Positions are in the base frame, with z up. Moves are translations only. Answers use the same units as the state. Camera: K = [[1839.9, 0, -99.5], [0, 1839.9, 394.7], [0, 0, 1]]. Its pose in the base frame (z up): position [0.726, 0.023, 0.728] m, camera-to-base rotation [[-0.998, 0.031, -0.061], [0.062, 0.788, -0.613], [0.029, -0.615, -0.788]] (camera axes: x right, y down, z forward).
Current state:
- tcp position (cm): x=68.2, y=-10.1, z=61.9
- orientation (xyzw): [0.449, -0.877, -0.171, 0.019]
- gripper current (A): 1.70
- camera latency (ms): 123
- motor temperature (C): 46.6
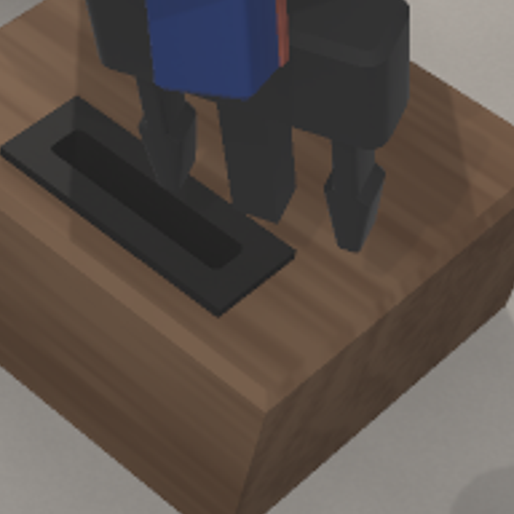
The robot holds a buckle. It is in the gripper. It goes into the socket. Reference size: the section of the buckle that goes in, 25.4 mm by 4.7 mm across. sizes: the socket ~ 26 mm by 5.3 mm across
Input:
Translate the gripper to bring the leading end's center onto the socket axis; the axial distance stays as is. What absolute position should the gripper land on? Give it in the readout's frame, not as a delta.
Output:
x=69.1, y=-11.4, z=61.9
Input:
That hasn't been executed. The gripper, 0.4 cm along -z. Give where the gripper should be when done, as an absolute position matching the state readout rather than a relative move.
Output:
x=68.2, y=-10.1, z=61.5
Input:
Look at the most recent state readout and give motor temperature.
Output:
46.6 C
